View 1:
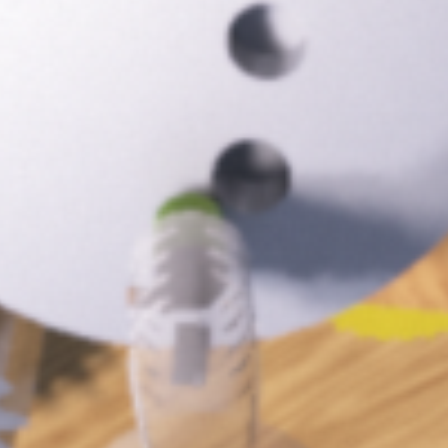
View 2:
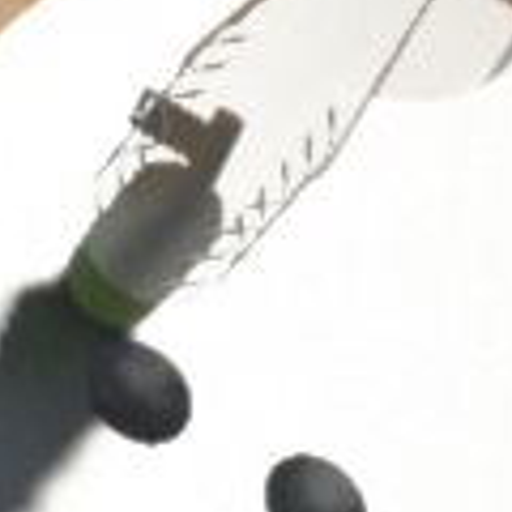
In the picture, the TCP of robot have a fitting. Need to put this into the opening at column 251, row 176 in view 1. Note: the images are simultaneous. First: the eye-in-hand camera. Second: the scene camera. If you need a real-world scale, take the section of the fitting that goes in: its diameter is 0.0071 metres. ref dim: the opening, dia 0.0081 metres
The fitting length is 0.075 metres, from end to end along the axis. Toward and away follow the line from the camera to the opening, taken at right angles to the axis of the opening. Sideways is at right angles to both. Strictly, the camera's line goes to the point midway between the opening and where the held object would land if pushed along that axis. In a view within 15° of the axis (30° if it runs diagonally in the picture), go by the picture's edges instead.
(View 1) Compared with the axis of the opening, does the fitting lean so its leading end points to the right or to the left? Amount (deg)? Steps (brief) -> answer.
Leading end at (188, 223)
30 mm back along its center line: (197, 386)
If it were straight, that would be at (162, 365)
The difference has a component of 37.1 px to the right
At about 11.79 px/mm, that's 37.1 / 11.79 = 3.1 mm
Its tail end leans asin(3.1 / 30) = 6° that way, so its leading end points to the left
Answer: 6° left
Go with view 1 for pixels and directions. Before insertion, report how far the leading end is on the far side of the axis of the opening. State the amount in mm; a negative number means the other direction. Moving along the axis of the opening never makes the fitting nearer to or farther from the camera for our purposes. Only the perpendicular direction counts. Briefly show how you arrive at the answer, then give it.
View 1: leading end at (188, 223), opening at (251, 176)
View 2: leading end at (114, 279), opening at (140, 392)
Let g be the gap along the axis, d the offset away from view 1's camera, and s the offset to the right in view 1
s ≈ -5.6 mm
In view 1 it looks 5.4 mm out along the axis: 0.38 g + 0.92 d + 0.04 s = 5.4
In view 2 it looks 4.2 mm out along the axis: 0.62 g - 0.17 d - 0.77 s = 4.2
Solving: g = 1.3 mm, d = 5.6 mm
Answer: 5.6
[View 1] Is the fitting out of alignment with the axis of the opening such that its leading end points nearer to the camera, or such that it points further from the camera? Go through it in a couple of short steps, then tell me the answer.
Leading end at (188, 223)
30 mm back along its center line: (197, 386)
If it were straight, that would be at (162, 365)
The difference has a component of 15.9 px further from the camera
At about 10.24 px/mm, that's 15.9 / 10.24 = 1.6 mm
Its tail end leans asin(1.6 / 30) = 3° that way, so its leading end points nearer to the camera
Answer: nearer
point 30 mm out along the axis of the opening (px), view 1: (236, 311)
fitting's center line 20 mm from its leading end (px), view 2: (221, 153)
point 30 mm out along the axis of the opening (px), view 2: (344, 185)
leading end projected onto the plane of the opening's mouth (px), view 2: (105, 289)
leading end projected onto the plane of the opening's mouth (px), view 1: (189, 217)
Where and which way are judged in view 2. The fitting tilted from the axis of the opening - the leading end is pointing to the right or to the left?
right
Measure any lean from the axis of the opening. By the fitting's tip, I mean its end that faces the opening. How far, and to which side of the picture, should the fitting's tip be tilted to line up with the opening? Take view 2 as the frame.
2° to the left
